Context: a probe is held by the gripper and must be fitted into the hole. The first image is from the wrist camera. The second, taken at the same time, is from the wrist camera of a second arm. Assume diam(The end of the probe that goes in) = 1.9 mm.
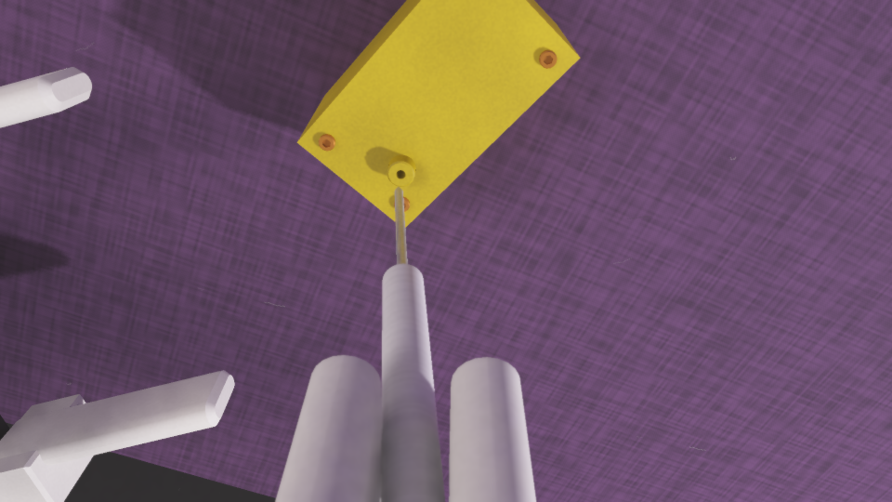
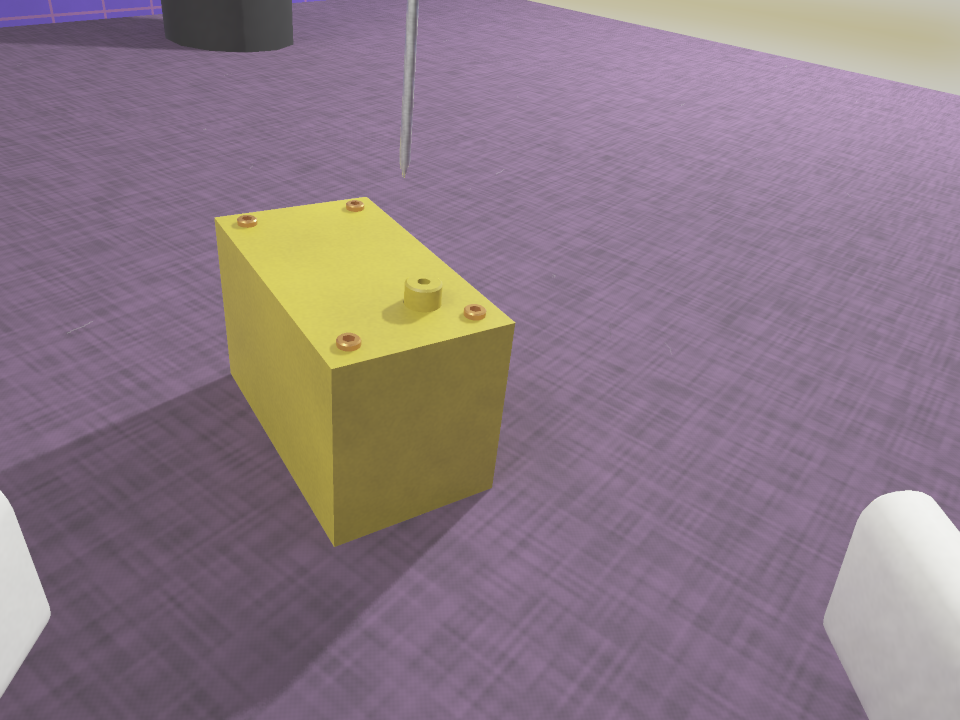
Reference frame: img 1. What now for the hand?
Tilt the probe's back end 4.9° left and 2.1° away from the camera, pivoting on its tip. Shift the probe 5 mm away from the camera. Then guide it straight in.
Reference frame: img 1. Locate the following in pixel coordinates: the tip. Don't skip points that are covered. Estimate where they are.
[398, 186]
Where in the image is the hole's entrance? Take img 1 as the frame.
[400, 174]
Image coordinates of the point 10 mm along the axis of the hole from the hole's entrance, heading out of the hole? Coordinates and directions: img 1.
[397, 191]
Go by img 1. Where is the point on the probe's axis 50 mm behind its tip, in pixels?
[404, 310]
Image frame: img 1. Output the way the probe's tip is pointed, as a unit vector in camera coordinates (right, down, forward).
[-0.09, -0.48, 0.87]
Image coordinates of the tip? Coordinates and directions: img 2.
[403, 178]
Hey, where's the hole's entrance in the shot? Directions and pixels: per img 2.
[423, 281]
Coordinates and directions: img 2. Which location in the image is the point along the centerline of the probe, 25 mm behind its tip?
[411, 22]
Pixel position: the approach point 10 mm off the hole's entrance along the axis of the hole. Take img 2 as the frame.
[426, 231]
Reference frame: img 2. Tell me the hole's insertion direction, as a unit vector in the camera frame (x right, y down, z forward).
[-0.09, 0.83, 0.55]
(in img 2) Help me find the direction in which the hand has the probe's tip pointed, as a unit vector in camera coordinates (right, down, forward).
[-0.10, 0.88, 0.47]
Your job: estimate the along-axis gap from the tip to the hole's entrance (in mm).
19 mm
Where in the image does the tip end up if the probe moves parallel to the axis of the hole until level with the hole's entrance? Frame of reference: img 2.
[399, 273]
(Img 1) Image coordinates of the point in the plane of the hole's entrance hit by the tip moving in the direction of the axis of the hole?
[404, 156]
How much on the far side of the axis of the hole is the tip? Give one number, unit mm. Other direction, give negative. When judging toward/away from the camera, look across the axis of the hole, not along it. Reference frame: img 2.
+2
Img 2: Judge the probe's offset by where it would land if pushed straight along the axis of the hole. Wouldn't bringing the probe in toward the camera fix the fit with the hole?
Yes
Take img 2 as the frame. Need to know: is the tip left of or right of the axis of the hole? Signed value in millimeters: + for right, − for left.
-5
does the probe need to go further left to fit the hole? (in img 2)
no
